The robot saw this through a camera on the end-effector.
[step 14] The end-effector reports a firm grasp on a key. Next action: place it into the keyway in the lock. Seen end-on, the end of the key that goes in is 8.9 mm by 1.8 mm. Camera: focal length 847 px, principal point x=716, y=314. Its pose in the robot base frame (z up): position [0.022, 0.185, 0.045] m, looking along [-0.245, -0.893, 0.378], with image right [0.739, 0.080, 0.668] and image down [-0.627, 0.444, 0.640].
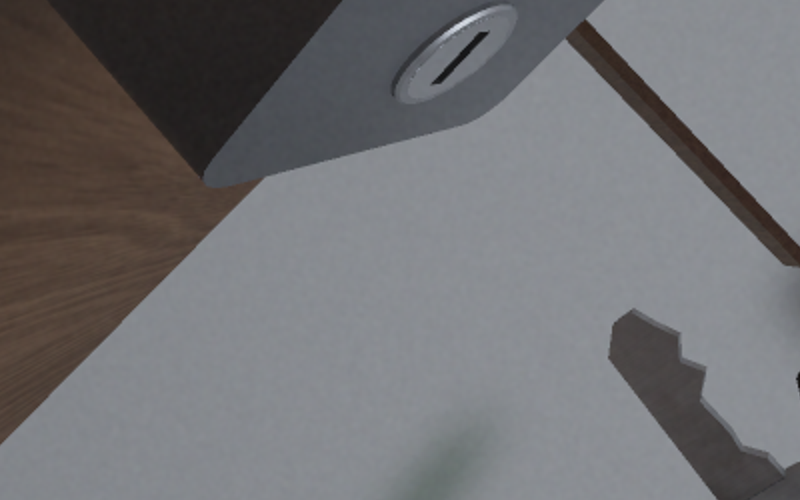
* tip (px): x=623, y=316
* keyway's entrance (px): x=459, y=58
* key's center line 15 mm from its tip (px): x=698, y=414
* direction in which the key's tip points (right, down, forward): [-0.59, -0.80, -0.13]
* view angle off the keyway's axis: 73°
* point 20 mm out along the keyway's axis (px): x=565, y=190
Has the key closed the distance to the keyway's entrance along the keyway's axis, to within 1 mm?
no
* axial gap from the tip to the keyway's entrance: 36.2 mm
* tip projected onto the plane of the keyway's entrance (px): x=422, y=68
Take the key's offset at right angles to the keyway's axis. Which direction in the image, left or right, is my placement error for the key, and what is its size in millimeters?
Left, 4.1 mm
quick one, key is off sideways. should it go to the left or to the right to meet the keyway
to the right
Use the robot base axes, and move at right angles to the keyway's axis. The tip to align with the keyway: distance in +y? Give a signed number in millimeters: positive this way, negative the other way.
-5.8
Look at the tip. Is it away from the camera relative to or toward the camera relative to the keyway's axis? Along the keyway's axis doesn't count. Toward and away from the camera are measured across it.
toward
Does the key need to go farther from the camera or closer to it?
Farther from the camera, by 5.1 mm.
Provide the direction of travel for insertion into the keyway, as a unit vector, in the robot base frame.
[0.06, -0.29, -0.95]
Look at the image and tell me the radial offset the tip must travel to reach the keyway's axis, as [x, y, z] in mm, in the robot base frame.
[2.3, -5.8, 1.9]
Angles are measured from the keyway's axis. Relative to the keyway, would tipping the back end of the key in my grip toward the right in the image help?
Yes
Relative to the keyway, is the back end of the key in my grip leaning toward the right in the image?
No
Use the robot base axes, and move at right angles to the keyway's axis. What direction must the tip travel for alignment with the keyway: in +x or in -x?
+x
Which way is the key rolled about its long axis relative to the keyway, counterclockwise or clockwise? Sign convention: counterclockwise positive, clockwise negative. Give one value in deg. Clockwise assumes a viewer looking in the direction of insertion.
-9
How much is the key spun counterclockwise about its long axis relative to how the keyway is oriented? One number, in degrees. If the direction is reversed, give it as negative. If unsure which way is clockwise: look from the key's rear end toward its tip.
-9
